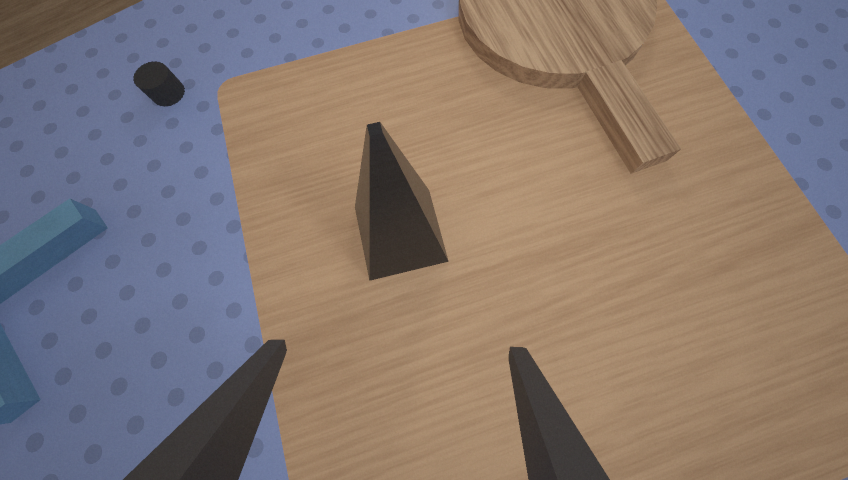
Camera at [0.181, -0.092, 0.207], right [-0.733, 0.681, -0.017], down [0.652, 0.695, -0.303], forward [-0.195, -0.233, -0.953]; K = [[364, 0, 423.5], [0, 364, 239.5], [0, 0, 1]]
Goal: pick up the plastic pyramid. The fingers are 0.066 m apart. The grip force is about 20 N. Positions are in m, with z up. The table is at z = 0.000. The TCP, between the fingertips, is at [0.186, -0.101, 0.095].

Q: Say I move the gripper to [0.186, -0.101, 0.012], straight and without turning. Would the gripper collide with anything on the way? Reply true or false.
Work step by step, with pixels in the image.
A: Path of the gripper's tip: [396, 348] to [410, 351]
Height above the table: 0.095 m to 0.012 m
Nothing is in the way.
Answer: false

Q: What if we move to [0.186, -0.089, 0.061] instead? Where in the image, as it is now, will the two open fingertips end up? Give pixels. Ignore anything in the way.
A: [338, 371] and [513, 377]

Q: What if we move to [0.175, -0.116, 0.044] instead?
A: [329, 303] and [478, 307]

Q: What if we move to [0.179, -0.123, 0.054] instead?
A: [305, 296] and [461, 300]

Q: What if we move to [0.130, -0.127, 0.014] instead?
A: [394, 241] and [513, 243]

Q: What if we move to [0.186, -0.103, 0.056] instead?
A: [319, 343] and [484, 348]

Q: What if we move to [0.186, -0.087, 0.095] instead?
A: [313, 380] and [543, 387]

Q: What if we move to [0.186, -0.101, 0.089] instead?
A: [292, 345] and [505, 351]

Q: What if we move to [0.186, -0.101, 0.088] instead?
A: [294, 345] and [504, 352]
